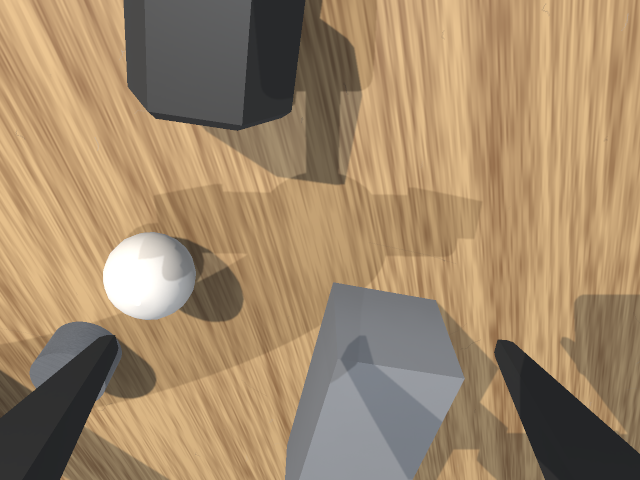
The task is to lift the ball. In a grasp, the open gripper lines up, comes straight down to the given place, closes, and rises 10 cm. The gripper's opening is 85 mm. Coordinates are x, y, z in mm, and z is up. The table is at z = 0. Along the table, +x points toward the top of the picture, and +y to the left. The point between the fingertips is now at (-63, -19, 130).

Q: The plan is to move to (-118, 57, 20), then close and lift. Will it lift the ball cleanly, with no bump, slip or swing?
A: Yes.

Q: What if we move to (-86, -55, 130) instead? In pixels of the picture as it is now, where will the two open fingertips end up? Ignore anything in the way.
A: (281, 410) and (620, 413)
